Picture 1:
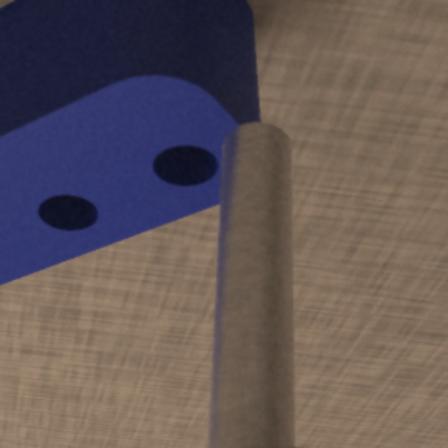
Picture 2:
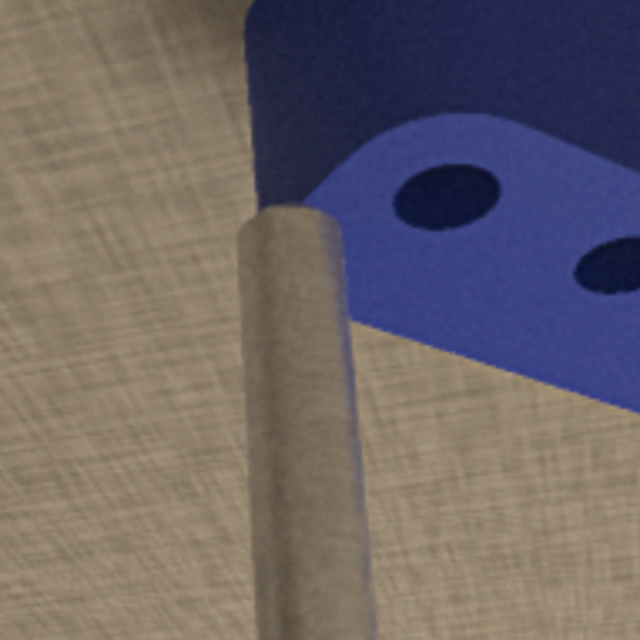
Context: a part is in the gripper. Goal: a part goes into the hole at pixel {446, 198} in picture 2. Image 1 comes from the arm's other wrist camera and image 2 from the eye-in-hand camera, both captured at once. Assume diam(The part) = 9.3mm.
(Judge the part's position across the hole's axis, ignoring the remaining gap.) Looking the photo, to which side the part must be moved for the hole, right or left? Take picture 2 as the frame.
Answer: Right
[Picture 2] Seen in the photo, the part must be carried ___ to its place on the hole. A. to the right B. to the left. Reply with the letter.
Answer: A
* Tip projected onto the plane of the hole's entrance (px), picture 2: (283, 180)
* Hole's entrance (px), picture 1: (185, 166)
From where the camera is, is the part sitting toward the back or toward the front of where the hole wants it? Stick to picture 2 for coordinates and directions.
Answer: front
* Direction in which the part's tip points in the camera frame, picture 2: [0.01, -0.88, 0.48]
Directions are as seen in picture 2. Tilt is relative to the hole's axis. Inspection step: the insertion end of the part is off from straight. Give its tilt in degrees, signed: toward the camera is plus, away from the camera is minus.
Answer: 4°
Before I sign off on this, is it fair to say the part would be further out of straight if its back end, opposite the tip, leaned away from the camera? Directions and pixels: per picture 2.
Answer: Yes
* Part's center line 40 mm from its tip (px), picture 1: (251, 402)
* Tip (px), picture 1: (257, 139)
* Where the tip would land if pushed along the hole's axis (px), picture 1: (255, 112)
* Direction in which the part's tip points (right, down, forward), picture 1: [0.14, -0.75, 0.65]
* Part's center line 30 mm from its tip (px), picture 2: (310, 543)
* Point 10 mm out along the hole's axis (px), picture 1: (185, 219)
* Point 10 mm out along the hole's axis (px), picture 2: (461, 286)
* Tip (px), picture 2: (287, 224)
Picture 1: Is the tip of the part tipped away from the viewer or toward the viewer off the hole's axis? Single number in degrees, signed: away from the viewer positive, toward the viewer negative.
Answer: 3
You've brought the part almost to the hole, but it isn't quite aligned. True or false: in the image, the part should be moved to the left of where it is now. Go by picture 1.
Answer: True
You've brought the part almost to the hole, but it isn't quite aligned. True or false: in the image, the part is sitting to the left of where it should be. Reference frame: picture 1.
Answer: False
